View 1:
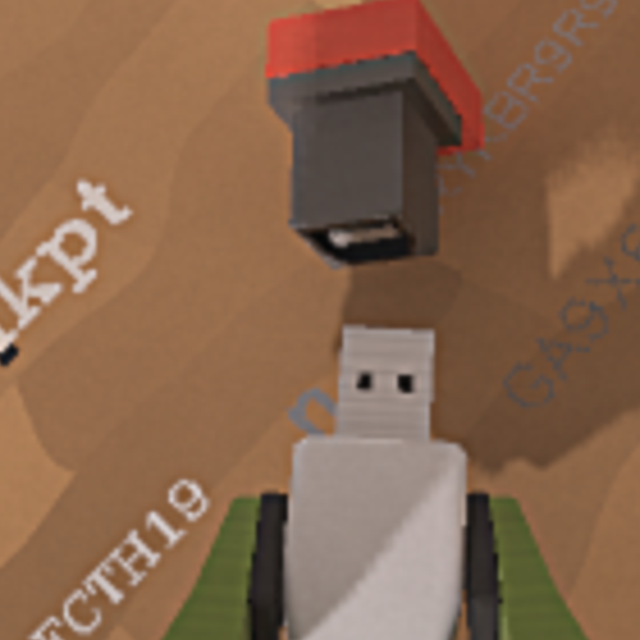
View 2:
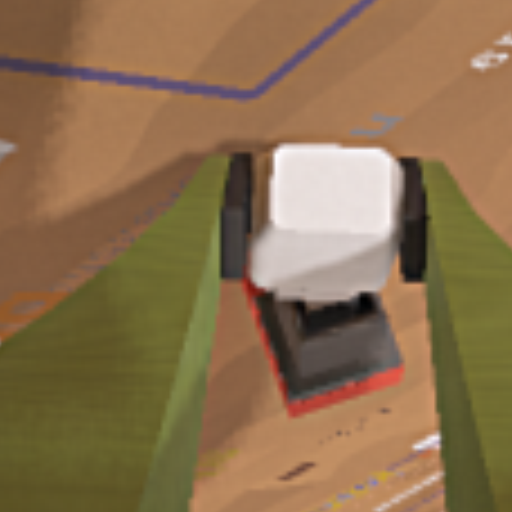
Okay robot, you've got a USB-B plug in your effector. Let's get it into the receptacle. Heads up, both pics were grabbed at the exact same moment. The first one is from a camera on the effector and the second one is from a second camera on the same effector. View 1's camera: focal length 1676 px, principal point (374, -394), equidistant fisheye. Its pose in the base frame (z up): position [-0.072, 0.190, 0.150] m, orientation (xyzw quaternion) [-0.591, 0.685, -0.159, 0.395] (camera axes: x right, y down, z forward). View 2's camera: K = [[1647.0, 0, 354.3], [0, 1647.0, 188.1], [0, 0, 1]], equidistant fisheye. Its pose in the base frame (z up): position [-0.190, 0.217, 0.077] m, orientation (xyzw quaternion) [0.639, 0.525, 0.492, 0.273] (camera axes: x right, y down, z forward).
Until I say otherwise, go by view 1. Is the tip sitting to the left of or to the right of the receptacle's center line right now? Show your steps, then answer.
Tip at (388, 346), receptacle at (364, 243)
Gap along the axis ≈ 11.1 mm
Pushed straight in, it lands at (389, 237)
Its miss has a component of 24.5 px to the right
Scale that way ≈ 10.67 px/mm
Offset = 24.5 / 10.67 = 2.3 mm
=> Right

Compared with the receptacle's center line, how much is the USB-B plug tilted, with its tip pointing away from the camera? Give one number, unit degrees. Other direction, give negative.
+7

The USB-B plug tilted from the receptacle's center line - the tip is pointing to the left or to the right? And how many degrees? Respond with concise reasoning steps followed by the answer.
Tip at (388, 346)
20 mm back along its center line: (375, 545)
If it were straight, that would be at (387, 554)
The difference has a component of 11.8 px to the left
At about 11.9 px/mm, that's 11.8 / 11.9 = 1.0 mm
Its rear end leans asin(1.0 / 20) = 3° that way, so its tip points to the right
=> 3 degrees right

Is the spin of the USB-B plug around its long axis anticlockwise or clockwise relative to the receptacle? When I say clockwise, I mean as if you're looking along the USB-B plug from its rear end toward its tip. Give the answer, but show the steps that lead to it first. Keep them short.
Across its tip, its midline runs from (344, 343) to (432, 348)
Matched to the receptacle, that would run from (347, 351) to (430, 340)
So it's rolled about 21° clockwise
=> Clockwise

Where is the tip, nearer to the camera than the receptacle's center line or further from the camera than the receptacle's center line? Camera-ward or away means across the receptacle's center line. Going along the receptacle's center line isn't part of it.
Nearer

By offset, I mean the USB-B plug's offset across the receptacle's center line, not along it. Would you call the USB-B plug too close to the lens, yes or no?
Yes

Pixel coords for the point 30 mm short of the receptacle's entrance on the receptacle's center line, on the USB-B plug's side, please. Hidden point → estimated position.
(360, 545)

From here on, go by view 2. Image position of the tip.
(312, 269)

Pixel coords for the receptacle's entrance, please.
(330, 292)

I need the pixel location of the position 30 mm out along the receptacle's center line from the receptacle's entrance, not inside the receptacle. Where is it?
(336, 193)

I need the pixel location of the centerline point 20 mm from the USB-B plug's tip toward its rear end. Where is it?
(323, 223)

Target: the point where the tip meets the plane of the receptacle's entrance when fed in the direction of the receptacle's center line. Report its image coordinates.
(311, 302)

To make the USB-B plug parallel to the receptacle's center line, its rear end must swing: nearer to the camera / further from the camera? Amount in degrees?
7 degrees further

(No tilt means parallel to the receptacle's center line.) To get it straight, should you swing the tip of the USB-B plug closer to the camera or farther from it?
closer
